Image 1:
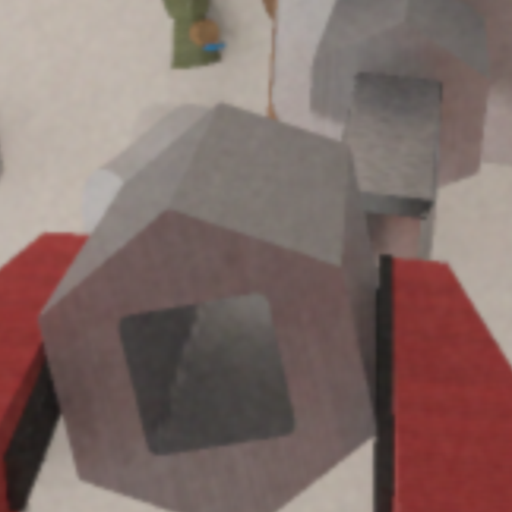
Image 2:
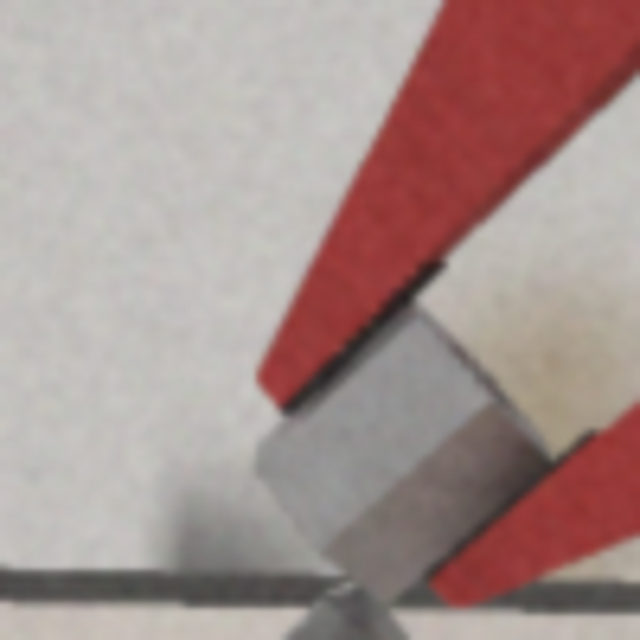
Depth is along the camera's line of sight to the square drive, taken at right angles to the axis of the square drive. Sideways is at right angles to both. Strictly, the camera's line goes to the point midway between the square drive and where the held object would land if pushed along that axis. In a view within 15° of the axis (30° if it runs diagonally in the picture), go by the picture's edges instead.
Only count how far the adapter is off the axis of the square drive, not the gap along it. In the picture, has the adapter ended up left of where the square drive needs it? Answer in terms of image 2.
Yes
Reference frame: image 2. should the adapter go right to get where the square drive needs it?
yes
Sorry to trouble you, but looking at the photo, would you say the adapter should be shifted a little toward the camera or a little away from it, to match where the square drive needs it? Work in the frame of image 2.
toward
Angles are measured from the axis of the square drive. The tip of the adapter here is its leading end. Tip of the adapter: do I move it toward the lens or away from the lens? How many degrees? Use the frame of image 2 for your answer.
Away from the lens, 6°
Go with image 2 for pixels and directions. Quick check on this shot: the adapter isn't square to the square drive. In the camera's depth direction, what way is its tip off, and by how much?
Toward the camera, 6°
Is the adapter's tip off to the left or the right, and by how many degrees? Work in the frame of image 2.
The left, 5°
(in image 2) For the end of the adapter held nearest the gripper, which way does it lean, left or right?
right
